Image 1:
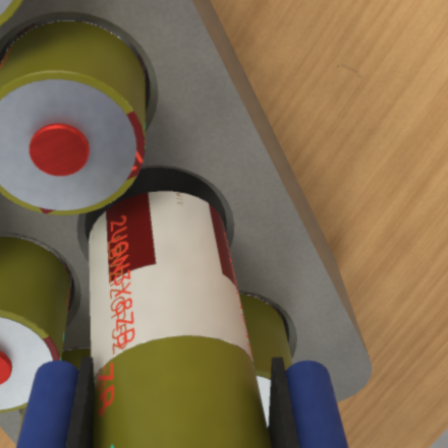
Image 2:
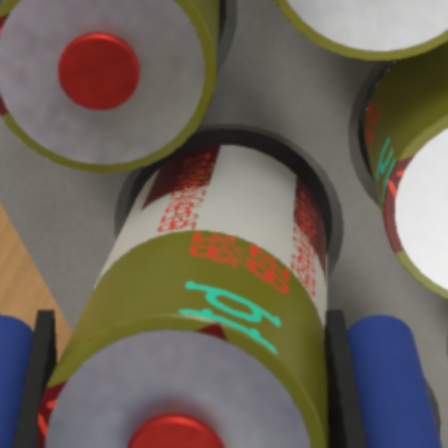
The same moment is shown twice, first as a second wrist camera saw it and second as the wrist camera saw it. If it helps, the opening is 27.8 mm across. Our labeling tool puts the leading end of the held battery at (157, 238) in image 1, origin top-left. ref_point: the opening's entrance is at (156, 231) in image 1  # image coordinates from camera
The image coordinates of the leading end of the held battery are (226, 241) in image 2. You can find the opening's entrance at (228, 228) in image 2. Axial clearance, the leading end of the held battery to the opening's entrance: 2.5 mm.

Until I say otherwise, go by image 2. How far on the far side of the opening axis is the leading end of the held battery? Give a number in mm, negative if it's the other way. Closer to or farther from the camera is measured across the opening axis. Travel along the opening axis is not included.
+0.4
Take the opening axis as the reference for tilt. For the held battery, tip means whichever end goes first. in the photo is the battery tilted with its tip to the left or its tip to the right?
right
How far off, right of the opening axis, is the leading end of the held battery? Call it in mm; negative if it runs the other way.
-0.2
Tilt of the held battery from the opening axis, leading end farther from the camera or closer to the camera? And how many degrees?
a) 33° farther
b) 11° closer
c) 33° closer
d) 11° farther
d
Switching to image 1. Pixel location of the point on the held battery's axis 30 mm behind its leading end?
(174, 383)
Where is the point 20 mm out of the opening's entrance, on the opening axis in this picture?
(157, 305)
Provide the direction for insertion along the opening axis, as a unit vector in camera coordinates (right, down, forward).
[-0.04, -0.44, 0.90]
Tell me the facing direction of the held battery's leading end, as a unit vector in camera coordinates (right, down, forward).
[-0.12, -0.59, 0.80]
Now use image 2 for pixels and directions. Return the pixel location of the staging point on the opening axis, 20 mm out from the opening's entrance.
(226, 323)
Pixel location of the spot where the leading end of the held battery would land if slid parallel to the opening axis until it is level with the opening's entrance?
(226, 231)
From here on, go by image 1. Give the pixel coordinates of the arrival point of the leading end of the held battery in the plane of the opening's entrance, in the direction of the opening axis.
(157, 229)
